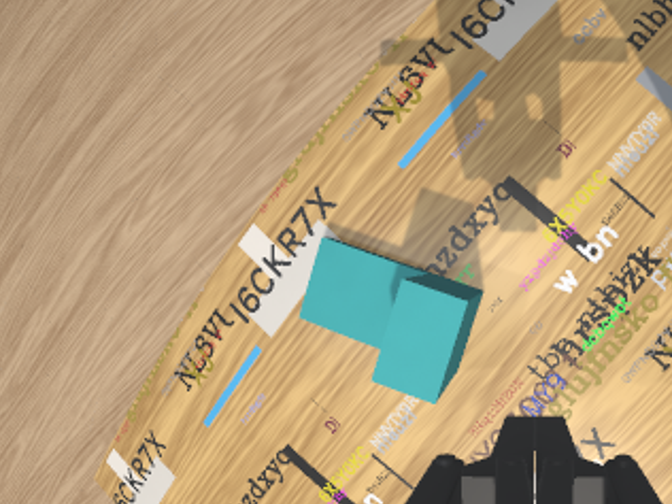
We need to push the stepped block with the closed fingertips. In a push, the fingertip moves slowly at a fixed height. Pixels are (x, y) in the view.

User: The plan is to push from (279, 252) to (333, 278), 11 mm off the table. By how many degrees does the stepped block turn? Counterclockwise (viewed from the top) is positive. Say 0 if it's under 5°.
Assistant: 0

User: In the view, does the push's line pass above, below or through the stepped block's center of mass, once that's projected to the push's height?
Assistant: Through it

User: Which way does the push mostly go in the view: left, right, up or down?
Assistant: right
